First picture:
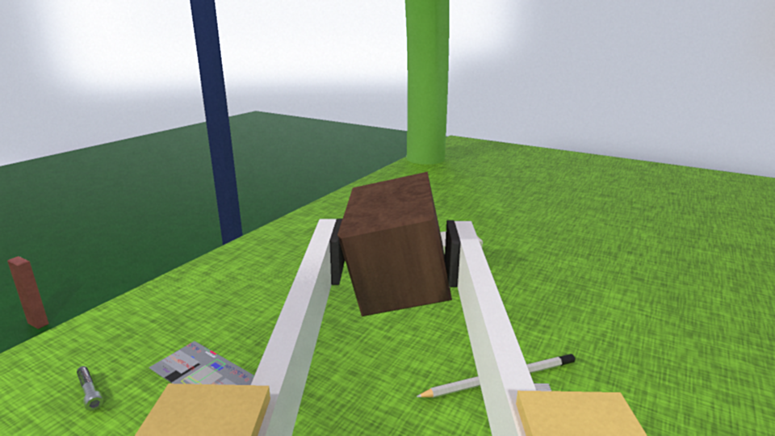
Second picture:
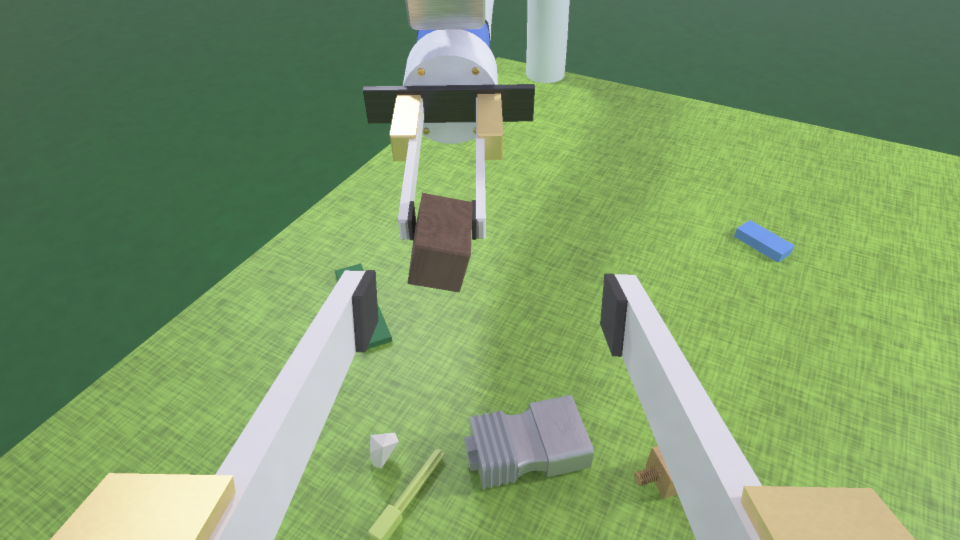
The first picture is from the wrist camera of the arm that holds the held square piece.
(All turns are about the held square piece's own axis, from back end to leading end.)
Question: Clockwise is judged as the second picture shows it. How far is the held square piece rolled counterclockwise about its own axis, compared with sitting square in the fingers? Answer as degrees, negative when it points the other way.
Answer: -13.6

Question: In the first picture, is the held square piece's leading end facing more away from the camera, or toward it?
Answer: away

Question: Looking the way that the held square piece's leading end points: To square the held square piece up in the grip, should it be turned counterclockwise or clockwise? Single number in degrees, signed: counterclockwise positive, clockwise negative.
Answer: -13.6

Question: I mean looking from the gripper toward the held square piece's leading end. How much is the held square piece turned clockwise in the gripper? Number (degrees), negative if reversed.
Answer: -13.6

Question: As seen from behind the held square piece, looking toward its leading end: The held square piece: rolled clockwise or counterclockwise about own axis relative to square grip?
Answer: counterclockwise
